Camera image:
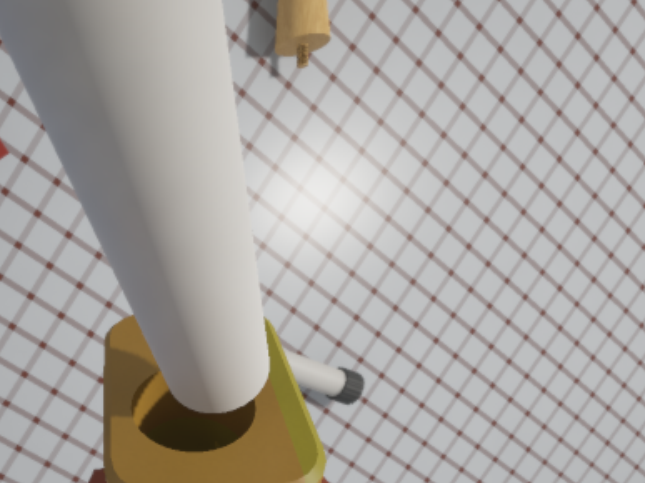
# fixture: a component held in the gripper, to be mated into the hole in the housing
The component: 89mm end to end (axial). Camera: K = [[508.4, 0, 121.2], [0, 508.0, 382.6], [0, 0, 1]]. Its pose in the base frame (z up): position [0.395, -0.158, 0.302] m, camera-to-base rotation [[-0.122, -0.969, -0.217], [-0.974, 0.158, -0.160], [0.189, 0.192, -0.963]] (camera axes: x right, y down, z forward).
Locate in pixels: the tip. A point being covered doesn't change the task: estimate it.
(217,370)
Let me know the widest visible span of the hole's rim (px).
124 px
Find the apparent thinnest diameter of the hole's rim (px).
88 px
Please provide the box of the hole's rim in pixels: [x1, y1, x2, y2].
[131, 364, 255, 452]
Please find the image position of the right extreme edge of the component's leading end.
(264,367)
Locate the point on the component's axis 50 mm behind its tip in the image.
(127,71)
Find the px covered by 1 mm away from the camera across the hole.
4.2
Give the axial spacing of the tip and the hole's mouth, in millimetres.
5.2 mm
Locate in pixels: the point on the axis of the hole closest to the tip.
(192,381)
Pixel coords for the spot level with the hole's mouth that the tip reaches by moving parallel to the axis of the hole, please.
(215,392)
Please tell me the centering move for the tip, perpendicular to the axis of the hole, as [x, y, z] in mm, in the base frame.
[-1.0, 4.7, 1.1]
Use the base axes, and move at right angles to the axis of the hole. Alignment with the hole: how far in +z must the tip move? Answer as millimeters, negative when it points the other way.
1.1
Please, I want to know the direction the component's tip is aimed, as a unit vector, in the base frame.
[-0.69, -0.35, -0.64]
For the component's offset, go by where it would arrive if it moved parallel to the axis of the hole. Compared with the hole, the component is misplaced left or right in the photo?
Right
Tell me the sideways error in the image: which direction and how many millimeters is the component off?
Right, 3.9 mm
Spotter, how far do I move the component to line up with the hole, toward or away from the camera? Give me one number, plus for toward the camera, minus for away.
+3.0 mm
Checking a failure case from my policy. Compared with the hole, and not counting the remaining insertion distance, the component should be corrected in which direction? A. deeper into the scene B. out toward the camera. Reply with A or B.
B
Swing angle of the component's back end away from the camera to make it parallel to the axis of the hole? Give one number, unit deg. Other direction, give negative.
18
